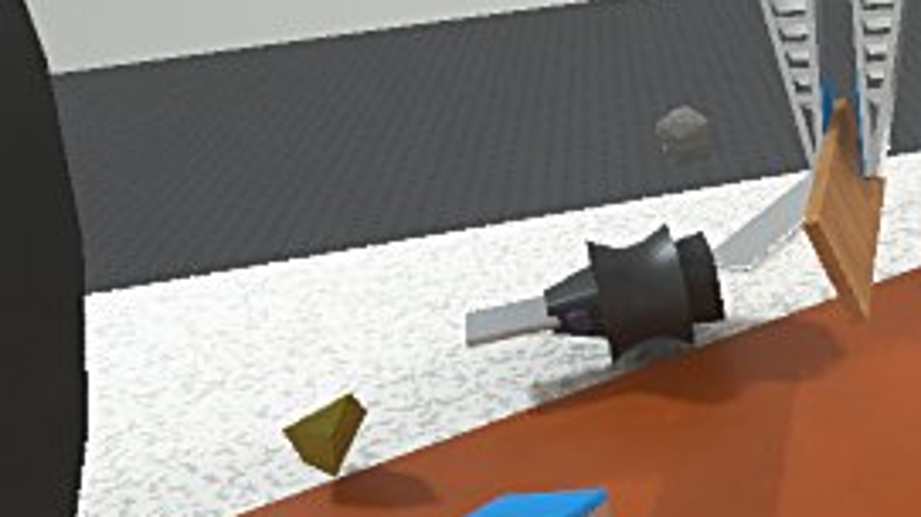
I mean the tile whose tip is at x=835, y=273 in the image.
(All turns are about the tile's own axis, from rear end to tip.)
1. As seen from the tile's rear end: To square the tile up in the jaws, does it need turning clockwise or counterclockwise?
Counterclockwise
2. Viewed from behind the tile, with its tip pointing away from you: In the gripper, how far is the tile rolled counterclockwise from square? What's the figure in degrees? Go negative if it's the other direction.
-16.7
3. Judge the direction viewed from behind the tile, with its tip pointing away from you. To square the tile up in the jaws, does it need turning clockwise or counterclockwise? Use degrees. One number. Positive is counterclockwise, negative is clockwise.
16.7
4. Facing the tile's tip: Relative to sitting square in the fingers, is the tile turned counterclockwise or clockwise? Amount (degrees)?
16.7° counterclockwise
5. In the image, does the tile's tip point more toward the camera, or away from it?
Toward
